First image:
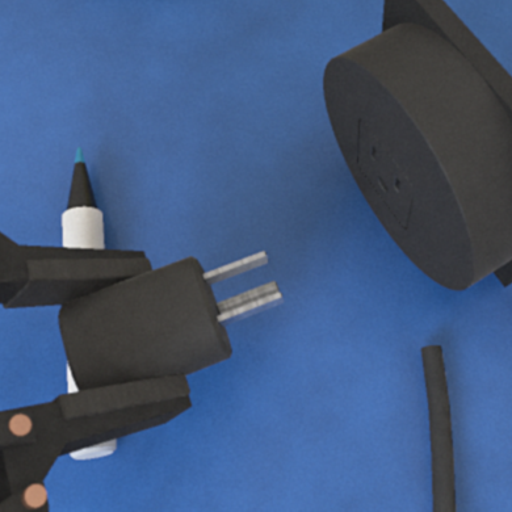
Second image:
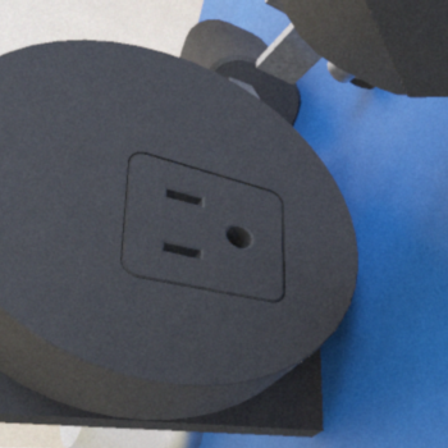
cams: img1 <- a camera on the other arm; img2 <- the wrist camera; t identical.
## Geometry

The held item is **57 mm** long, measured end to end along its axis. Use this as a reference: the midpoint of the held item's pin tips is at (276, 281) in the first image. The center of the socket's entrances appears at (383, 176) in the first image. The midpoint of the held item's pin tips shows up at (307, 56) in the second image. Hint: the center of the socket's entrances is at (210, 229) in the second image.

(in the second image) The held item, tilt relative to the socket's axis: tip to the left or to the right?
left

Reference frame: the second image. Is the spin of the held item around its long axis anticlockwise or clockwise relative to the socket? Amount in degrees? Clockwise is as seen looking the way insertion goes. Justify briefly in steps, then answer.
Across its tip, its midline runs from (260, 32) to (349, 77)
Matched to the socket, that would run from (260, 34) to (350, 76)
So it's rolled about 2° clockwise
Answer: 2° clockwise

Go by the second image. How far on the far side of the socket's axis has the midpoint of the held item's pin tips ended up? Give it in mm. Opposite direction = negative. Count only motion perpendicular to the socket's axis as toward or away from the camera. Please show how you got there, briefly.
The second image: tip at (307, 56), socket at (210, 229)
The first image: tip at (276, 281), socket at (383, 176)
Let g be the gap along the axis, d the offset away from the second image's camera, and s the offset to the right in the second image
s ≈ -4.9 mm
In the second image it looks 34.6 mm out along the axis: 0.58 g + 0.81 d + 0.02 s = 34.6
In the first image it looks 41.6 mm out along the axis: 0.96 g + 0.02 d + 0.3 s = 41.6
Solving: g = 44.6 mm, d = 10.9 mm
Answer: 10.9

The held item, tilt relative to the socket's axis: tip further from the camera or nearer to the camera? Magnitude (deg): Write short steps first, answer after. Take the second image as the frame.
If it were straight, the held item would be seen about 50° from end-on
It's seen about 41° from end-on
Its rear end leans 50 - 41 = 9° nearer to the camera, so its tip points further from the camera
Answer: 9° further

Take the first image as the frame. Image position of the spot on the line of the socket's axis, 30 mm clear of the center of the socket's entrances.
(300, 224)

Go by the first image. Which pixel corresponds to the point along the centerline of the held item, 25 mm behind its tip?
(192, 314)

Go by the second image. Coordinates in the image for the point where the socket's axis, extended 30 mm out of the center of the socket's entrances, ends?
(270, 154)

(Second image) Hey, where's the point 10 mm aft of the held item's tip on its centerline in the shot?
(335, 28)

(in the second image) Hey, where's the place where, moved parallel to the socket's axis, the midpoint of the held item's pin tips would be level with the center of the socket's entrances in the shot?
(213, 183)

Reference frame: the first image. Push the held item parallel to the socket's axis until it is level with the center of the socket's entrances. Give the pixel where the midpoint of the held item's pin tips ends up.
(405, 205)

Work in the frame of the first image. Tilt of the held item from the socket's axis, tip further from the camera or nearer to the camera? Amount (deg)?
5° nearer

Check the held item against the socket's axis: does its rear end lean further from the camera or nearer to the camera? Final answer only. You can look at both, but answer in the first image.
further
